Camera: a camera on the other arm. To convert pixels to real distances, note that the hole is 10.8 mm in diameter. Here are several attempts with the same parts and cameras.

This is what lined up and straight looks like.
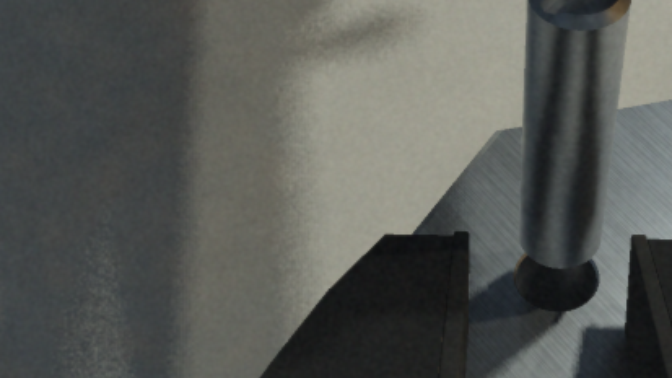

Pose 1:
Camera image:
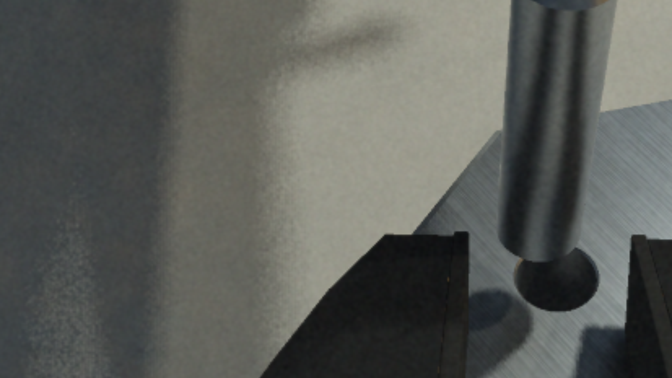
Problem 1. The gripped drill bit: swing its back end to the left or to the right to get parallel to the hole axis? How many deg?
Left, 2°
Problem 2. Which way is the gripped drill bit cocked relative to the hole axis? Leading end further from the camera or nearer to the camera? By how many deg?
Nearer, 1°
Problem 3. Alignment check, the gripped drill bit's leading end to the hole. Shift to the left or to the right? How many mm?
Right, 2.8 mm
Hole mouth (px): x=556, y=276

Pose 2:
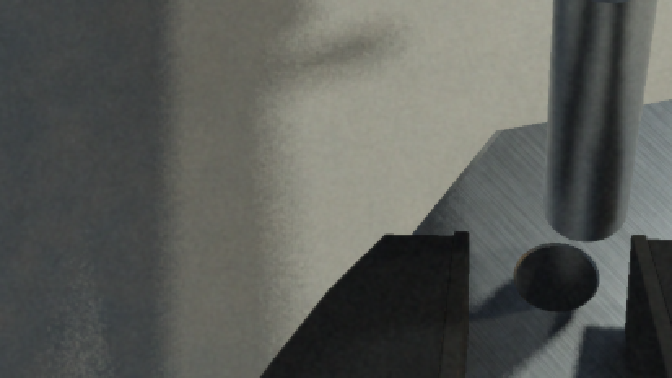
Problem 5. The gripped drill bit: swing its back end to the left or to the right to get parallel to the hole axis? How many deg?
0°
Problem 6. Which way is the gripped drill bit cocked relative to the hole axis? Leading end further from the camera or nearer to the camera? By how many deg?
Further, 2°
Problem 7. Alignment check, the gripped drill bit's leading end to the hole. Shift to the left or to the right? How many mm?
Left, 2.9 mm
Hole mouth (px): x=556, y=276

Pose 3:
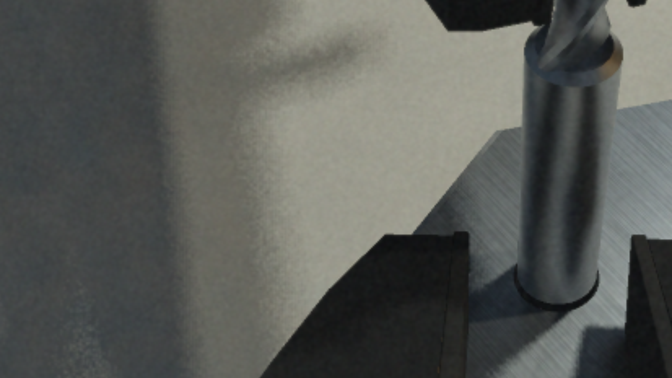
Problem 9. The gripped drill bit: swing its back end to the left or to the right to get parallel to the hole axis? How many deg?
0°
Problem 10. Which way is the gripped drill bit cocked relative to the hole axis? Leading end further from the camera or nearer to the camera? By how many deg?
0°
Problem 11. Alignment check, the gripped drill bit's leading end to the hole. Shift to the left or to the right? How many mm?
0.0 mm
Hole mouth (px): x=556, y=276

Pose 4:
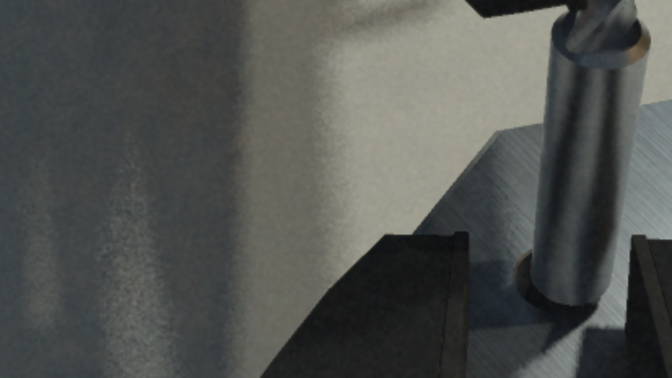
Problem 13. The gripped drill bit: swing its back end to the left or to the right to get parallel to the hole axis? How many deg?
Left, 1°
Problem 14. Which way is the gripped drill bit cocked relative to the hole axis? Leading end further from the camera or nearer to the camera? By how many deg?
Nearer, 3°
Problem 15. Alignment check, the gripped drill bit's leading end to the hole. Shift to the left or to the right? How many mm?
Left, 1.8 mm
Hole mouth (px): x=556, y=276
